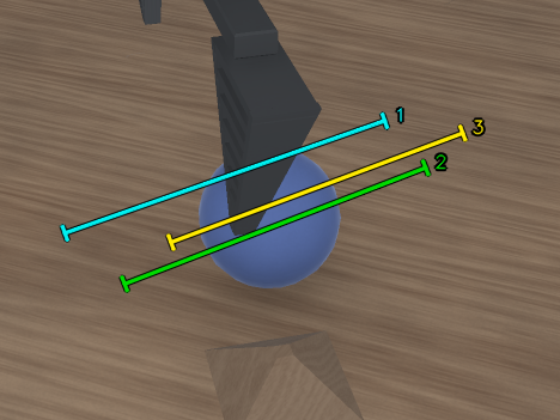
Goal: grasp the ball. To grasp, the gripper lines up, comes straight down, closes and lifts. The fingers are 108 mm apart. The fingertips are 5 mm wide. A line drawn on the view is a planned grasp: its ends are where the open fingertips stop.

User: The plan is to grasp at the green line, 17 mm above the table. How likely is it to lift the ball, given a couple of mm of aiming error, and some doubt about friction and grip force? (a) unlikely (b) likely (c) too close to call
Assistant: b
